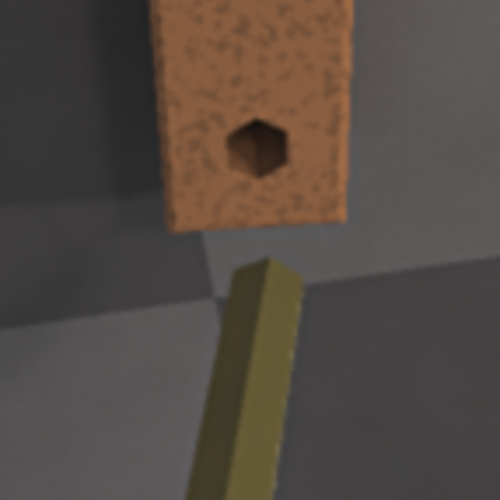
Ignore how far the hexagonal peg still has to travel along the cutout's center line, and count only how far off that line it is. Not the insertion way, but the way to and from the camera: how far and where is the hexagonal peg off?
4 mm too close to the camera

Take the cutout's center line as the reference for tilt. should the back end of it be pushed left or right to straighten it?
right

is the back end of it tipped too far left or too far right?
left

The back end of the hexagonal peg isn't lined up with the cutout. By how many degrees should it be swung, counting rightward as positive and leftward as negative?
+9.3°
